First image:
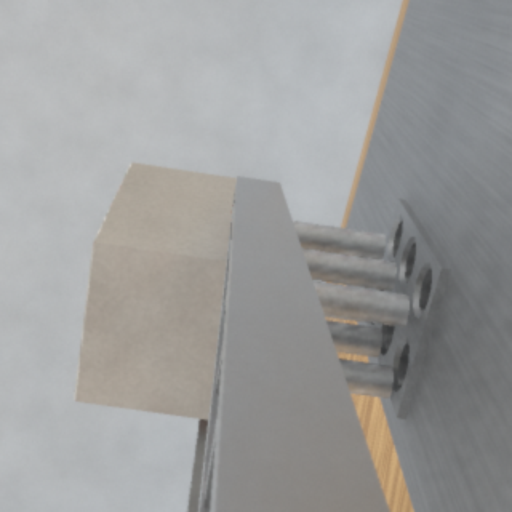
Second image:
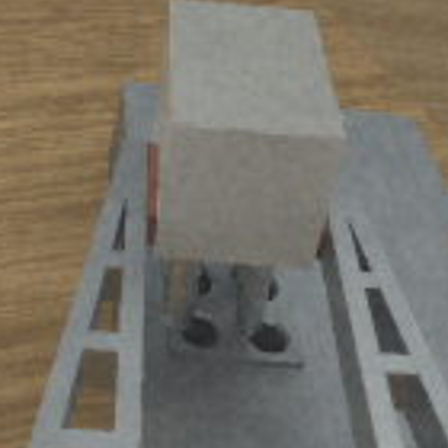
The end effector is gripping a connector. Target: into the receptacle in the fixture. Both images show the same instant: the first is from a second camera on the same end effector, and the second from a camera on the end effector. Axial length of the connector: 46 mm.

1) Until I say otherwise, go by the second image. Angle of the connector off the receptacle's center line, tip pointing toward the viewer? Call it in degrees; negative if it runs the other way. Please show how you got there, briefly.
If it were straight, the connector would be seen about 47° from end-on
It's seen about 46° from end-on
Its tail end leans 47 - 46 = 1° toward the viewer, so its tip points away from the viewer
Answer: -1
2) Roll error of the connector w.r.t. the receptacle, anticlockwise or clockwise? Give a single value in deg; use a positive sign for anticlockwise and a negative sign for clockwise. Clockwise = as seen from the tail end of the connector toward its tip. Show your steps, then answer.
Across its tip, its midline runs from (169, 269) to (251, 276)
Matched to the receptacle, that would run from (169, 271) to (251, 274)
So it's rolled about 4° clockwise
Answer: -4
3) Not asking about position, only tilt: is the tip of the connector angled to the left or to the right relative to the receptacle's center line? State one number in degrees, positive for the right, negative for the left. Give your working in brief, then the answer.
Tip at (210, 273)
30 mm back along its center line: (234, 143)
If it were straight, that would be at (250, 145)
The difference has a component of 15.0 px to the left
At about 6.04 px/mm, that's 15.0 / 6.04 = 2.5 mm
Its tail end leans asin(2.5 / 30) = 5° that way, so its tip points to the right
Answer: 5
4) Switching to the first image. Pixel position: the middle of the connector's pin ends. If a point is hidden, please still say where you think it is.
(385, 310)
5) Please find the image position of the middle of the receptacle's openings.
(397, 295)
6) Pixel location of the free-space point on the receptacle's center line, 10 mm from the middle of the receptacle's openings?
(338, 281)
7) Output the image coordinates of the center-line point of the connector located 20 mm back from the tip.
(265, 292)
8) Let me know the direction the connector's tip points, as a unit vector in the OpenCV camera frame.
[0.99, 0.15, 0.04]
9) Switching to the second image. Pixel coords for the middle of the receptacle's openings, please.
(226, 282)
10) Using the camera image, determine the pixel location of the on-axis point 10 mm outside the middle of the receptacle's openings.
(239, 242)
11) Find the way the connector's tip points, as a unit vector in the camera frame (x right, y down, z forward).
[-0.10, 0.82, 0.57]
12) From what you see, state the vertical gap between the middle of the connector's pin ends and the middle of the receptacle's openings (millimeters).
0.9 mm
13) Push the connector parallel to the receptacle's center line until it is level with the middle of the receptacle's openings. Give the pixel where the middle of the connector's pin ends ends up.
(209, 276)
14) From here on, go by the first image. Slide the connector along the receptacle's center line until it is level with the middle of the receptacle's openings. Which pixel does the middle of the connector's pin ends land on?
(391, 311)
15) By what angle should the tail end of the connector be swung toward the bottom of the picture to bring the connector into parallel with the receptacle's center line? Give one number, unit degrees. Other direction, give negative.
-5
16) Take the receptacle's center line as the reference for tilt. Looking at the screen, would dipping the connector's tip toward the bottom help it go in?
Yes
